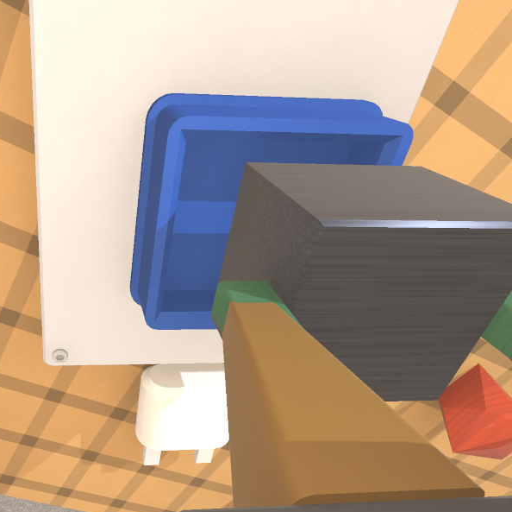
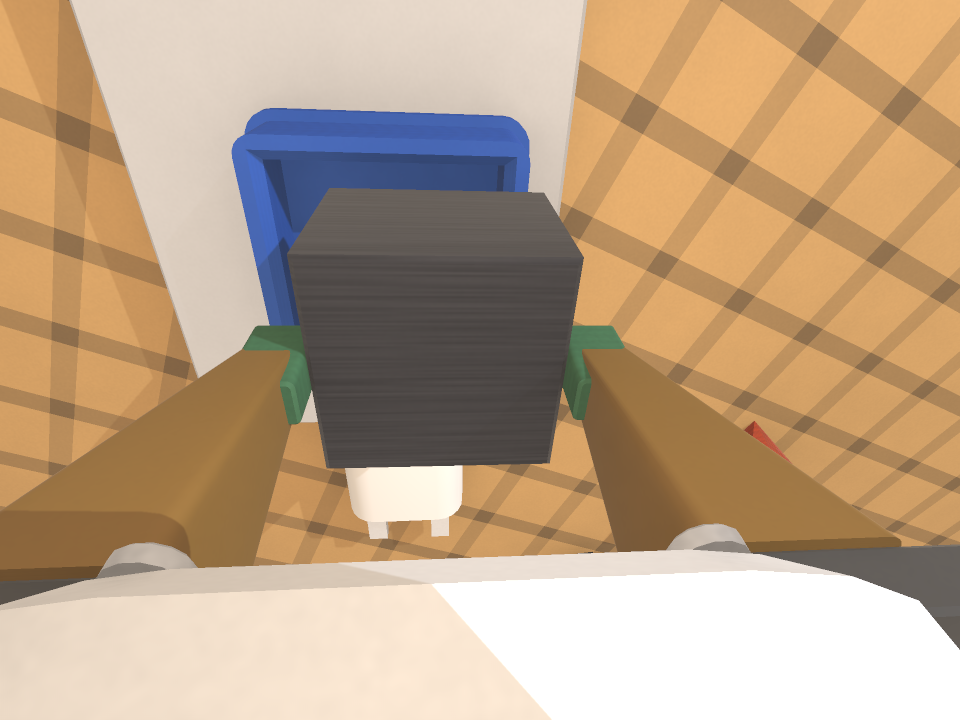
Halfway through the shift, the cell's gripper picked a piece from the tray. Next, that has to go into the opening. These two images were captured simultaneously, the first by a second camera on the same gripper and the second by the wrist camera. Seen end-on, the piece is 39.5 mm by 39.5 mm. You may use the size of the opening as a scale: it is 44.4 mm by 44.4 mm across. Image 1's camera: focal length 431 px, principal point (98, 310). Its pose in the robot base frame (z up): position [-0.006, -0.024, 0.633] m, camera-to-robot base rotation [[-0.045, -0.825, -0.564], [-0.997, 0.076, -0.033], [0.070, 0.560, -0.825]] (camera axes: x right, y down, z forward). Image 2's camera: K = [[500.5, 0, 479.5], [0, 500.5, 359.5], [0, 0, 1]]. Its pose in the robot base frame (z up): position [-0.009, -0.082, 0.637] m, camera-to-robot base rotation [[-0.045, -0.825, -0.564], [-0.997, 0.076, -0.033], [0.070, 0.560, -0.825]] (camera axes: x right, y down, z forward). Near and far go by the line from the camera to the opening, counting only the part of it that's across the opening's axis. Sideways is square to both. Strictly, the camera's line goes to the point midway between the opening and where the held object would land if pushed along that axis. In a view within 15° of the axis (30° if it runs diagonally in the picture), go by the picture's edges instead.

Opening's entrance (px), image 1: (264, 239)
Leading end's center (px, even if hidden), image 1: (304, 246)
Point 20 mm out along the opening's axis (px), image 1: (303, 281)
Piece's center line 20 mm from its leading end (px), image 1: (350, 289)
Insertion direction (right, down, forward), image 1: [-0.07, -0.56, 0.83]
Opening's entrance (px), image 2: (391, 277)
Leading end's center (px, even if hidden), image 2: (439, 285)
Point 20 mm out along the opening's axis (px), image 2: (383, 325)
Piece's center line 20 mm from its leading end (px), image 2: (439, 335)
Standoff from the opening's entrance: 1.3 mm
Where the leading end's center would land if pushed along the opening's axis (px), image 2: (439, 282)
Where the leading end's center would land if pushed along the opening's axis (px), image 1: (302, 244)
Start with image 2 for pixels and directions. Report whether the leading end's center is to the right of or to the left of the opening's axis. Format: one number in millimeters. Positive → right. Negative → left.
9.8
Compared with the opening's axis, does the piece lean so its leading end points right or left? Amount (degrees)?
0°
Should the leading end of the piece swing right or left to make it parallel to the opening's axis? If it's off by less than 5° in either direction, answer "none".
none
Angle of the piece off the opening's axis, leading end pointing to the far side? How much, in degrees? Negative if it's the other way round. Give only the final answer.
0
